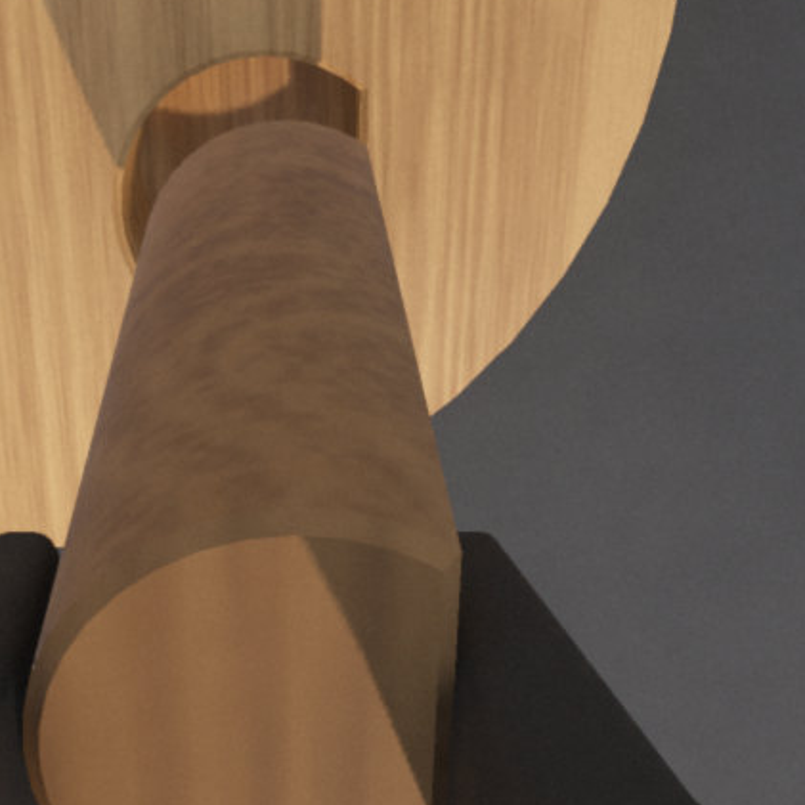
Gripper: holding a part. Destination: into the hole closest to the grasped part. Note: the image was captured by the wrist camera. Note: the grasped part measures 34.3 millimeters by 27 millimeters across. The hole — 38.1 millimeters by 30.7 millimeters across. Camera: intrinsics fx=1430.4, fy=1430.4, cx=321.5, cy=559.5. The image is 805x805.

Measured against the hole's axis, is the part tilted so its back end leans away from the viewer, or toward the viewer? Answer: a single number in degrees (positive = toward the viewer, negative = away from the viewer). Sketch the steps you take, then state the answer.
If it were straight, the part would be seen about 19° from end-on
It's seen about 18° from end-on
Its back end leans 19 - 18 = 1° toward the viewer, so its tip points away from the viewer
=> +1
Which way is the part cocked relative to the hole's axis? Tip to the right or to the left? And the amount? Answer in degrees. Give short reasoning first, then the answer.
Tip at (284, 260)
50 mm back along its center line: (289, 432)
If it were straight, that would be at (272, 436)
The difference has a component of 15.6 px to the right
At about 10.87 px/mm, that's 15.6 / 10.87 = 1.4 mm
Its back end leans asin(1.4 / 50) = 2° that way, so its tip points to the left
=> 2° left
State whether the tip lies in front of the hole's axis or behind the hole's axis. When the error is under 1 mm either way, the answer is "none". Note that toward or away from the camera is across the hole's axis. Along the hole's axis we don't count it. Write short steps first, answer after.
Tip at (284, 260), hole at (268, 212)
Gap along the axis ≈ 12.0 mm
Pushed straight in, it lands at (287, 230)
Its miss has a component of 16.7 px away from the viewer
Scale that way ≈ 7.6 px/mm
Offset = 16.7 / 7.6 = 2.2 mm
=> Behind
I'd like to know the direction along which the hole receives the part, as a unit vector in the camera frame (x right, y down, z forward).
[0.00, -0.50, 0.86]
